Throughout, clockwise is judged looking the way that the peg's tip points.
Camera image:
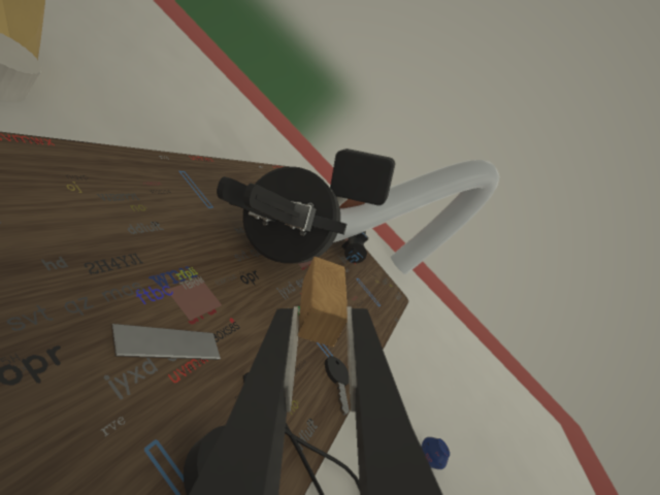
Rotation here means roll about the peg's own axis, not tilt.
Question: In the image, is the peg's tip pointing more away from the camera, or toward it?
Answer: Away
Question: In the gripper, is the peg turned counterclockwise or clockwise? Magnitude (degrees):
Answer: Clockwise, 22°
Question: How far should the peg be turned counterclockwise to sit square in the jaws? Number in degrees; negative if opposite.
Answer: 22
